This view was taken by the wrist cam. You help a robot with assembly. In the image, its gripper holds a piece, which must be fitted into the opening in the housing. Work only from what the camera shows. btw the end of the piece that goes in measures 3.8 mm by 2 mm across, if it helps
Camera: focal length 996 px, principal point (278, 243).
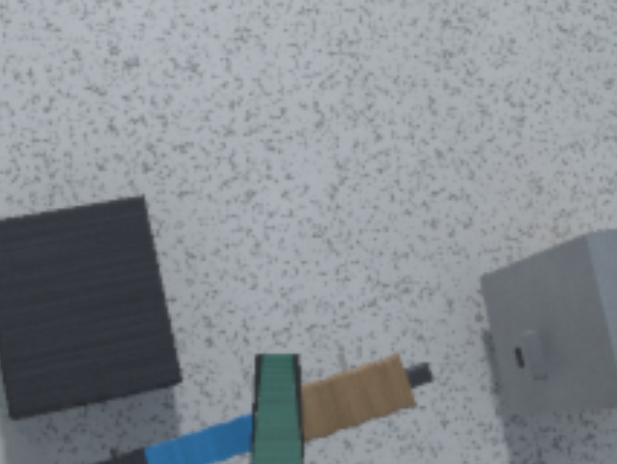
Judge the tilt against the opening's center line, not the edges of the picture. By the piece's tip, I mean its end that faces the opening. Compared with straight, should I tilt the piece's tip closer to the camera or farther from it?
Farther from the camera.
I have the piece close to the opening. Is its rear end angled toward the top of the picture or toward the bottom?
Bottom
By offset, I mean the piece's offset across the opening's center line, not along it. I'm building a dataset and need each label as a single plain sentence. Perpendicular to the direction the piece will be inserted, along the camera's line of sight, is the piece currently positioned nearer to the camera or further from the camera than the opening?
It is positioned nearer to the camera.
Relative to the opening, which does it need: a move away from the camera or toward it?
away
